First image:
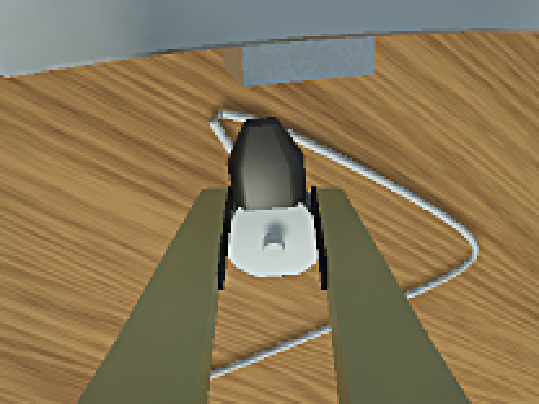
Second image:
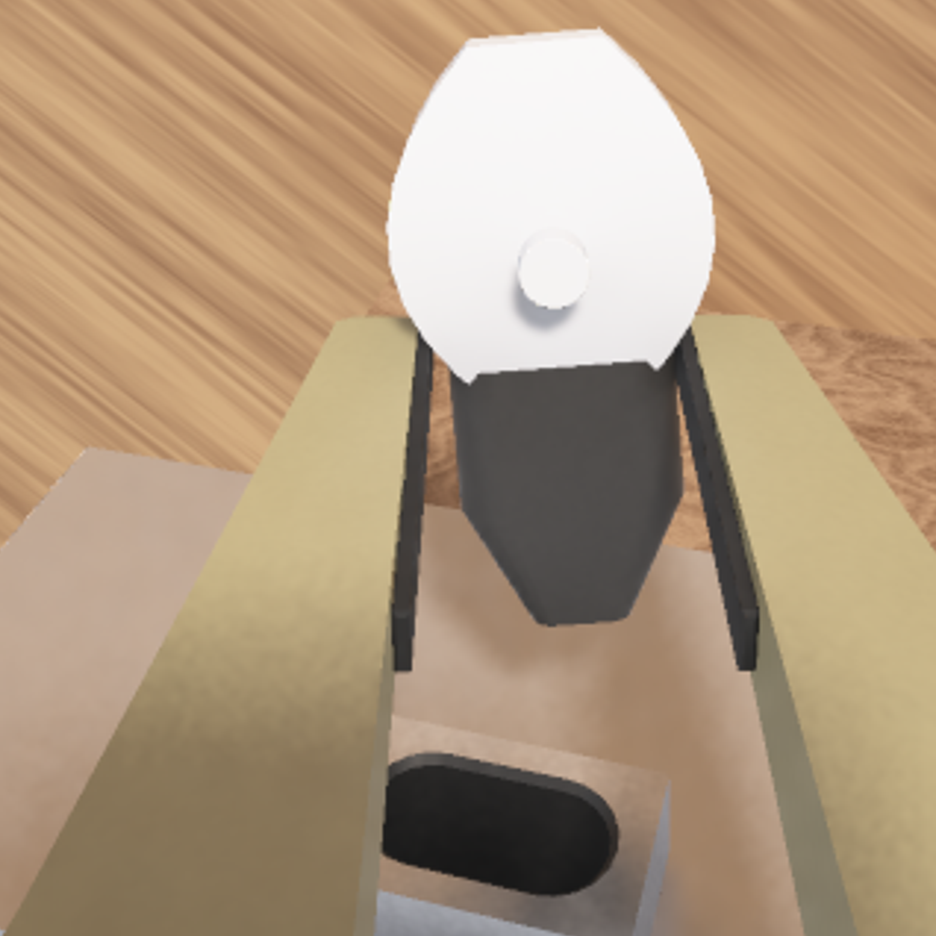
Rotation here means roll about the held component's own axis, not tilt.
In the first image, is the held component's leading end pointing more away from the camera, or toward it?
Toward
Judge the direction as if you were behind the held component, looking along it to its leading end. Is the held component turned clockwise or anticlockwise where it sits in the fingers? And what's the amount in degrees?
1° clockwise
